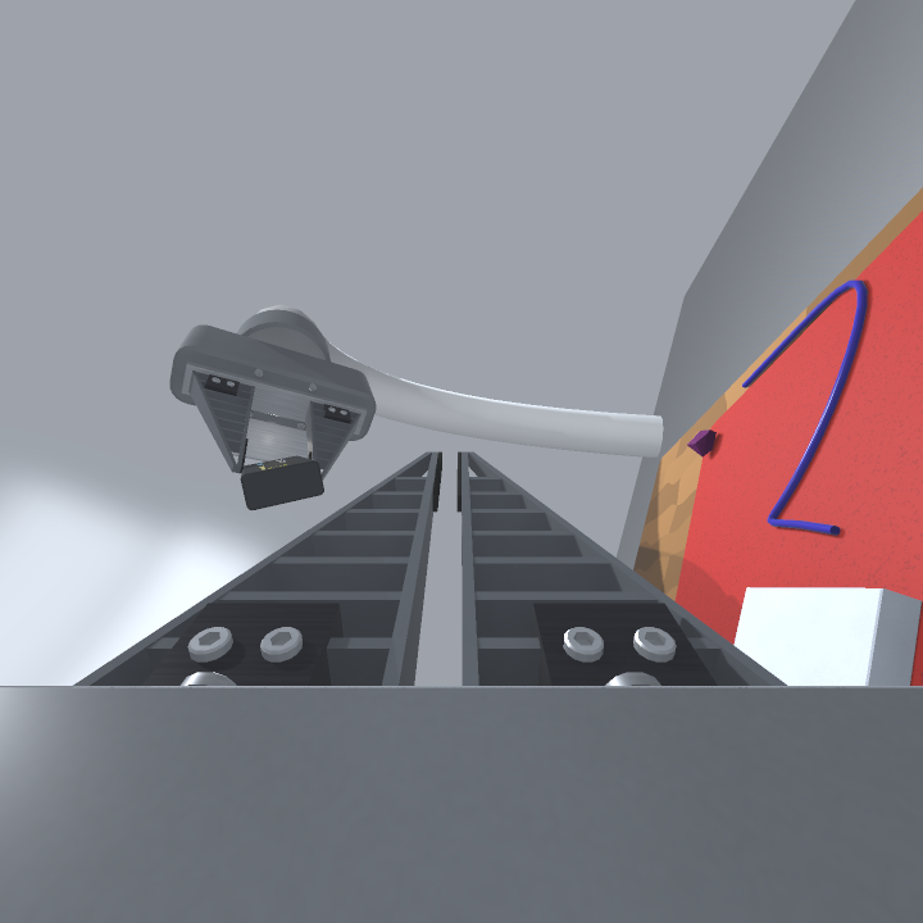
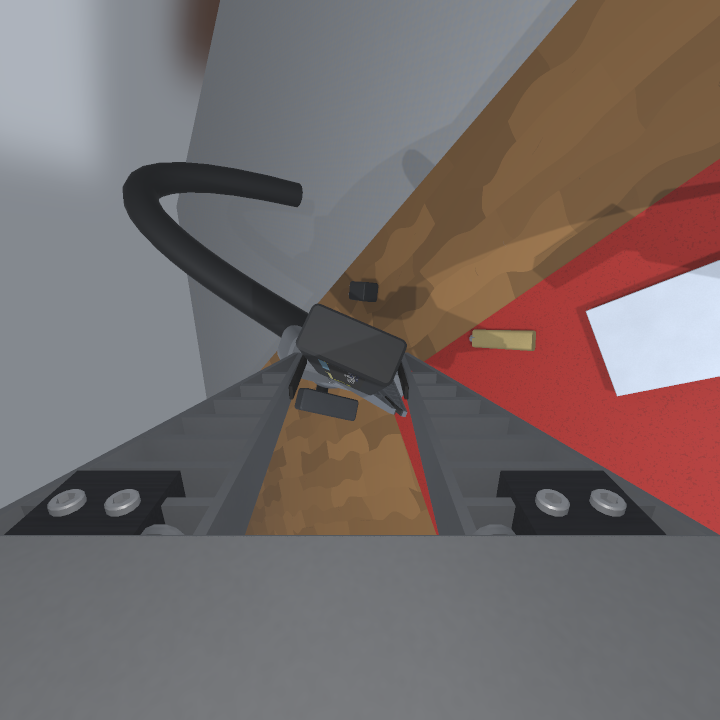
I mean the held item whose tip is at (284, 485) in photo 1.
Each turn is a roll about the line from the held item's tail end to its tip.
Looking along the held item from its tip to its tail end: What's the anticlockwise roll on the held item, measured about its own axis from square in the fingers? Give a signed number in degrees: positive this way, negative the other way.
23
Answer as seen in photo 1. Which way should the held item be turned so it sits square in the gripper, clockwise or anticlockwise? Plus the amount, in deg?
Clockwise, 23 deg
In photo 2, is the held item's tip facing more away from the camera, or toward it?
Away
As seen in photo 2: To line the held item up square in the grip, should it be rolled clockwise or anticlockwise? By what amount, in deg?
Anticlockwise, 23 deg
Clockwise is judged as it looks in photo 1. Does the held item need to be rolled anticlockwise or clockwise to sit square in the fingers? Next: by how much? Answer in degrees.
Clockwise, 23 deg
